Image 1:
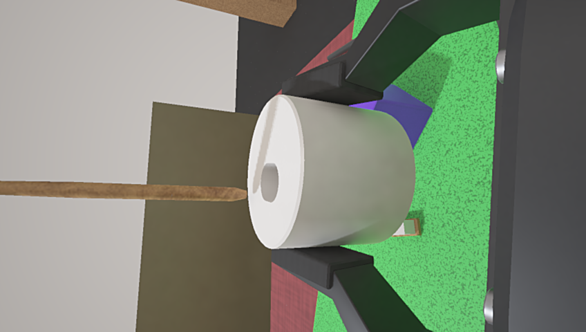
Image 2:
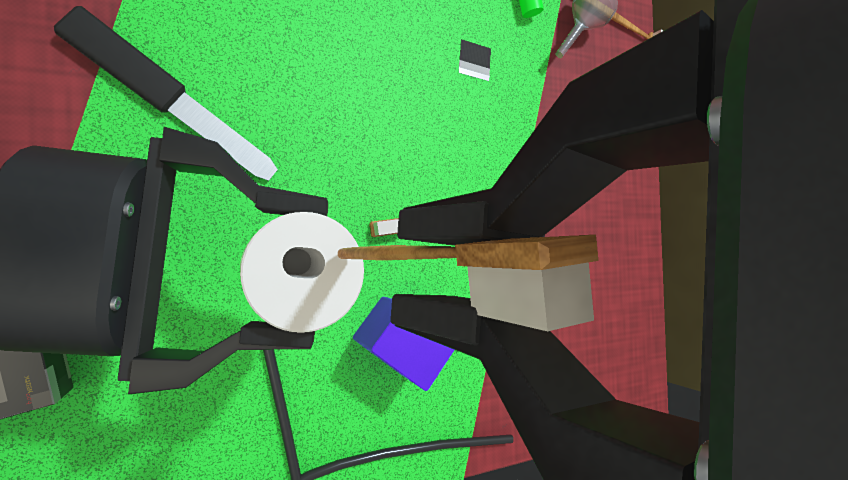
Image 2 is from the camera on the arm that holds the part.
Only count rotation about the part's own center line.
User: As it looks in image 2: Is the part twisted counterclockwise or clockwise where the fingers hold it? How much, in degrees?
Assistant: 11° counterclockwise
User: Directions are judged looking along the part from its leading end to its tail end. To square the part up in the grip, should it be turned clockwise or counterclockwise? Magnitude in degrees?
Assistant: 11° counterclockwise
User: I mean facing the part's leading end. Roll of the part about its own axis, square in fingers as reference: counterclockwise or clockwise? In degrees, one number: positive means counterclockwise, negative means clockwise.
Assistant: -11
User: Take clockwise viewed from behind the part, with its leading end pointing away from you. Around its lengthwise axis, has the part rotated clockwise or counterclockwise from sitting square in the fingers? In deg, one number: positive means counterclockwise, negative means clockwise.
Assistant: 11
